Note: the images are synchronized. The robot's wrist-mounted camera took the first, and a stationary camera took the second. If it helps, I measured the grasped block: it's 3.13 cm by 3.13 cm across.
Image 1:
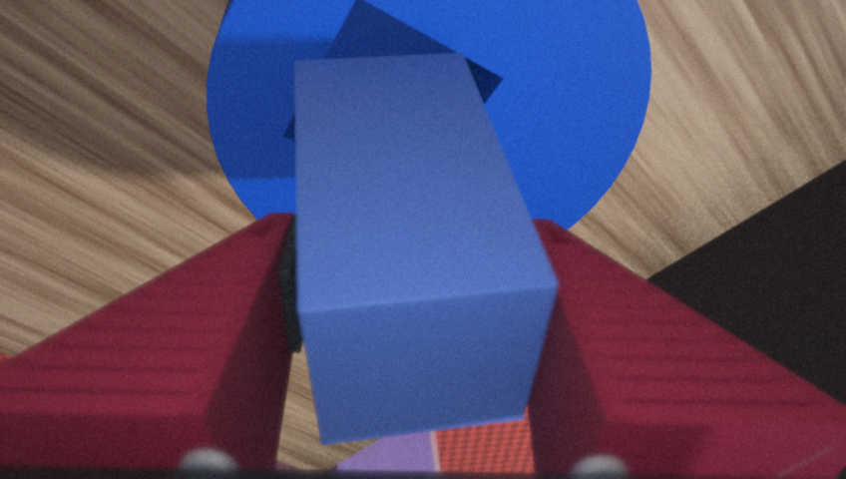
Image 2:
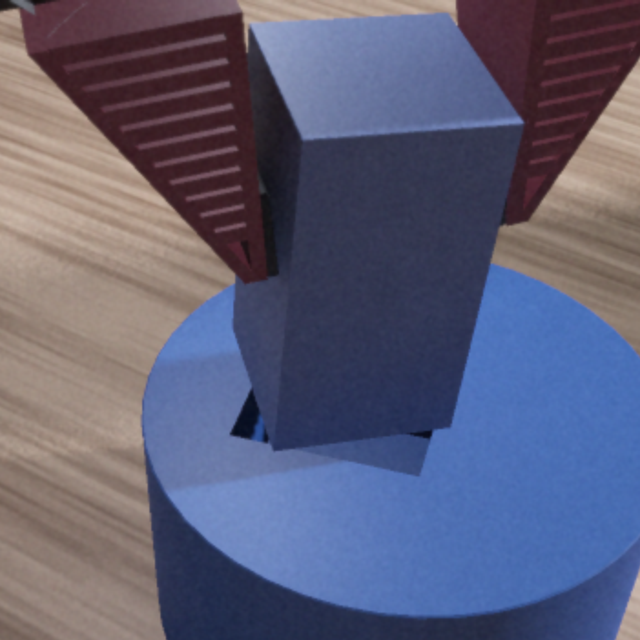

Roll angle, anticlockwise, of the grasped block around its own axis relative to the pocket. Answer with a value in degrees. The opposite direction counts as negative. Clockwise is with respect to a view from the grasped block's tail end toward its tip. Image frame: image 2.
31
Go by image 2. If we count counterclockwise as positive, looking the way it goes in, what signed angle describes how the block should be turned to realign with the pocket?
-31°
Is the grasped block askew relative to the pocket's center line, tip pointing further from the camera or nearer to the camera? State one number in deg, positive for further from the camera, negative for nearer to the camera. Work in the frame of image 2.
1
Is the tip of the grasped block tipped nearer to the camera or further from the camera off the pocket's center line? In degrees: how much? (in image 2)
further, 1°
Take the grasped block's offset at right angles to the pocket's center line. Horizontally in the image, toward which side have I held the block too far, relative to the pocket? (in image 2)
The left.
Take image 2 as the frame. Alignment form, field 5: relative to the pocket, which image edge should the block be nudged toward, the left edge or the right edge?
Right edge
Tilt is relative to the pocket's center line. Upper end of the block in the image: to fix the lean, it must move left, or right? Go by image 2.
left
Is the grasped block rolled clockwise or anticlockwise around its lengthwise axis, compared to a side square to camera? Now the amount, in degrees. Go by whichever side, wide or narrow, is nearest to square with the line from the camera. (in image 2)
anticlockwise, 21°
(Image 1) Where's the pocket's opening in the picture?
[391, 107]
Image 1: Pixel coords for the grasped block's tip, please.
[381, 127]
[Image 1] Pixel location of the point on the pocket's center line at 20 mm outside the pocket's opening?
[398, 162]
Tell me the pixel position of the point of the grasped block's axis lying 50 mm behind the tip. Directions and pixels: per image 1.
[417, 317]
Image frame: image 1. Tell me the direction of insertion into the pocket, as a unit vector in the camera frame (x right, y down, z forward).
[-0.11, -0.67, 0.74]
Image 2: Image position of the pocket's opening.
[347, 391]
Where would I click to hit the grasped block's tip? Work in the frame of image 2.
[338, 376]
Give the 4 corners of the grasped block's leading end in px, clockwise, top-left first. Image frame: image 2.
[232, 328], [395, 310], [450, 428], [273, 452]
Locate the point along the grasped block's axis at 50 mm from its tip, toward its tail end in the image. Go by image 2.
[372, 131]
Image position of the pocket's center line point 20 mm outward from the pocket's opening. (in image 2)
[353, 305]
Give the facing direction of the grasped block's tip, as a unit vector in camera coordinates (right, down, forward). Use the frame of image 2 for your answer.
[-0.08, 0.69, 0.72]
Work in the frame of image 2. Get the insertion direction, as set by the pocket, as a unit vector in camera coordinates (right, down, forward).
[-0.02, 0.71, 0.71]
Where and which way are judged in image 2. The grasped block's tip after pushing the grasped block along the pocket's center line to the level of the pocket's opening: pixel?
[336, 398]
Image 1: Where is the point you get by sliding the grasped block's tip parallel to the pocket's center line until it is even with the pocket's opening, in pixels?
[380, 113]
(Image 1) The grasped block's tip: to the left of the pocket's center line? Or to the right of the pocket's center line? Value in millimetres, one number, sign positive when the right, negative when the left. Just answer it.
-2.5
